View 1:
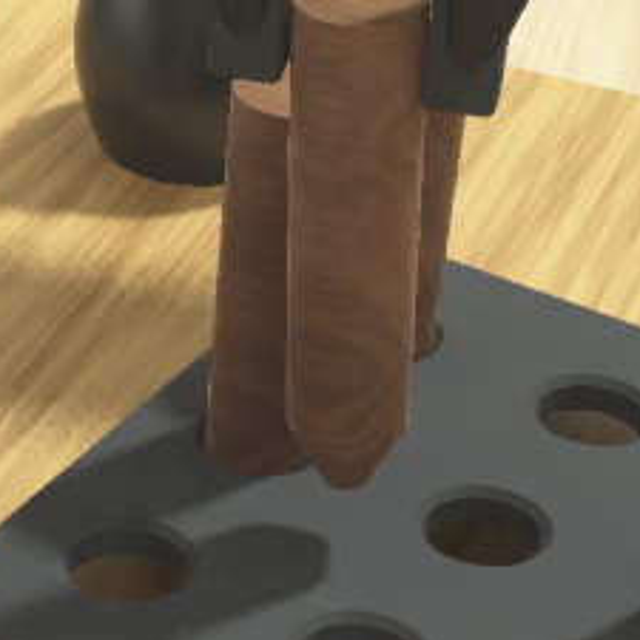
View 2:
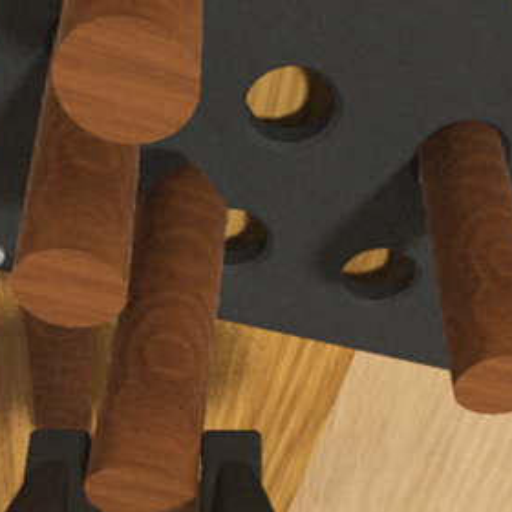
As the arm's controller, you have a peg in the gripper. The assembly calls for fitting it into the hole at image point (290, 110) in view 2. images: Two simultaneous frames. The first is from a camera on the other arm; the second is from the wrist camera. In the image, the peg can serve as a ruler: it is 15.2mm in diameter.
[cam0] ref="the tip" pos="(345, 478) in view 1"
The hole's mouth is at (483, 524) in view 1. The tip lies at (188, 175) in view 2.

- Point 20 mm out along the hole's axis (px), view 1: (505, 393)
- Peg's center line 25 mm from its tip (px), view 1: (351, 303)
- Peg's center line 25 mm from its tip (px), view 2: (172, 283)
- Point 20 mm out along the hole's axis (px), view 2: (294, 191)
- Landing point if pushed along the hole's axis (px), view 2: (189, 144)
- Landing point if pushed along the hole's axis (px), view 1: (338, 531)
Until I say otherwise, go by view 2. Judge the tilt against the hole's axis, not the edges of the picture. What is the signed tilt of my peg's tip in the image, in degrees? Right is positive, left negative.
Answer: 4°
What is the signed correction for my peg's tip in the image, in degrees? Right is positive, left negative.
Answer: -4°
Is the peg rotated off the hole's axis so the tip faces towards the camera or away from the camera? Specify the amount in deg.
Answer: 0°
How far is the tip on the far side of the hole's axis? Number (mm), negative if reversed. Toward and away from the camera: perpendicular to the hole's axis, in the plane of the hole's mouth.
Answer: +7.0
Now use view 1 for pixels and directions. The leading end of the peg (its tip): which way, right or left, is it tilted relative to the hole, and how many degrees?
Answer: Right, 4°
